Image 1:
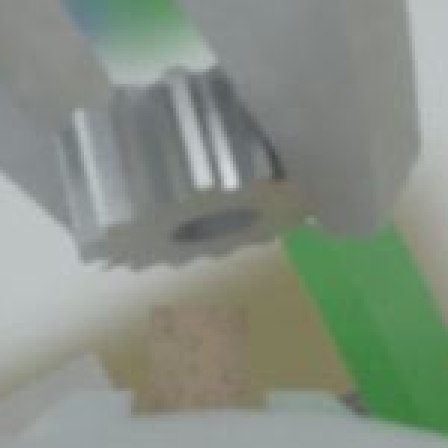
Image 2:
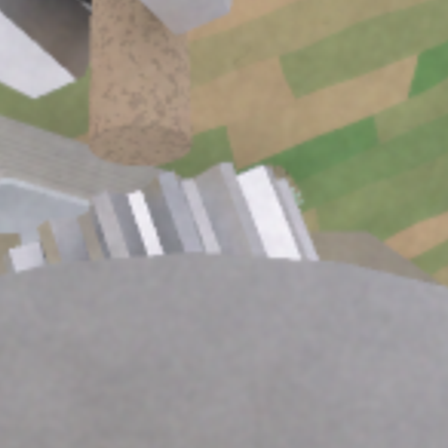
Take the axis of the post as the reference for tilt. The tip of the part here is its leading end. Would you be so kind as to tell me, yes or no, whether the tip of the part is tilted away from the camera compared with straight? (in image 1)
No
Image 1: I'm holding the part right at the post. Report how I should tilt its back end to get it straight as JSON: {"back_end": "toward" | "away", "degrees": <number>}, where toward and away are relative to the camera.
{"back_end": "toward", "degrees": 12}
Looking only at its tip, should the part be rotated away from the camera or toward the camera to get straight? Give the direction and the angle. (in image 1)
Away from the camera, 12°
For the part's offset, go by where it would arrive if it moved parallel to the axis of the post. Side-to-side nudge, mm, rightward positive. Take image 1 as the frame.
-1.9 mm
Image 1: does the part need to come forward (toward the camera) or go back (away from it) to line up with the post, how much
forward, 2.8 mm
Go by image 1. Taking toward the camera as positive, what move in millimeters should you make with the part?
2.8 mm
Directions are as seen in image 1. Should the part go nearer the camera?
Yes
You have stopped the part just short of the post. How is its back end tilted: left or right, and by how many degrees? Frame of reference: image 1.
Left, 14°
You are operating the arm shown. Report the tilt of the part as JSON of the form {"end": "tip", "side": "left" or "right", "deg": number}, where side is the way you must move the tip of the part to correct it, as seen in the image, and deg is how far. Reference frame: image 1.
{"end": "tip", "side": "left", "deg": 14}
